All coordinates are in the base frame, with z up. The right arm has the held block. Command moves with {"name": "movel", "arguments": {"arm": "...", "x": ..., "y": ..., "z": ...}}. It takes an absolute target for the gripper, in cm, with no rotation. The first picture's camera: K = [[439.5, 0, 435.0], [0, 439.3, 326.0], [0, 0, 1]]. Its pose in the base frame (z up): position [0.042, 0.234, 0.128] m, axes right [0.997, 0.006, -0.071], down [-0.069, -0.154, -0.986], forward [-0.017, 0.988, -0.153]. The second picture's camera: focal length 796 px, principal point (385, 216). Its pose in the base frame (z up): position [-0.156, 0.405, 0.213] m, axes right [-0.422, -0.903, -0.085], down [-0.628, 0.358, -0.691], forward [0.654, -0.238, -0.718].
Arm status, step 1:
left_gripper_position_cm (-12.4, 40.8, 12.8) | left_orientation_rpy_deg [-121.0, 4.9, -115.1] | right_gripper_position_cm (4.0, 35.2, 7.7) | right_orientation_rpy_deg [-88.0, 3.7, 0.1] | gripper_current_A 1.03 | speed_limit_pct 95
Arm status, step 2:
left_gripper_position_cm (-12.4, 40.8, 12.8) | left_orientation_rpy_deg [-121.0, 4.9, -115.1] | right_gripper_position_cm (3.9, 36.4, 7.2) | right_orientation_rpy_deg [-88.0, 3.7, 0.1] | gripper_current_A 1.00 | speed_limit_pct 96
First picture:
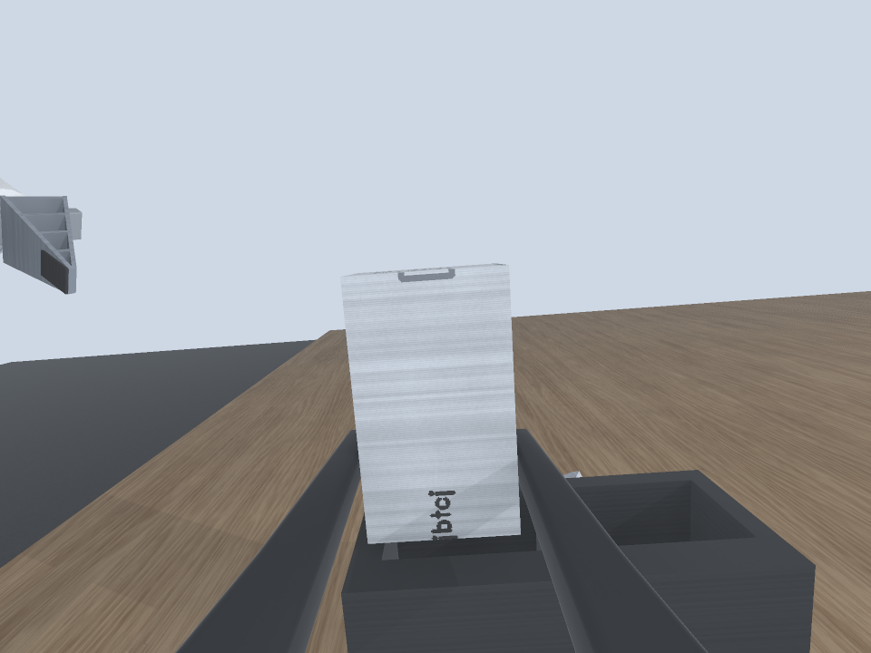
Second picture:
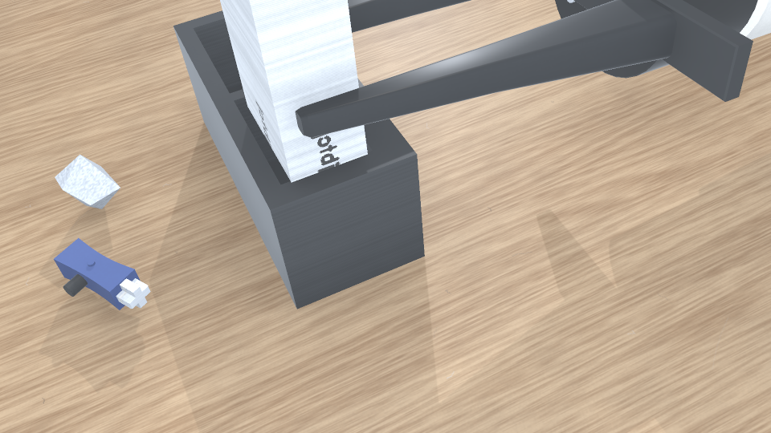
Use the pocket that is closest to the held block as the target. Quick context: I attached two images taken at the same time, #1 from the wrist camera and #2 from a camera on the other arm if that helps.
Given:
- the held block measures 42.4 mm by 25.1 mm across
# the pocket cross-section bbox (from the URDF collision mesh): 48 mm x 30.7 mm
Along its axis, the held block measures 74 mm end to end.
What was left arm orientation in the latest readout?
[-121.0, 4.9, -115.1]
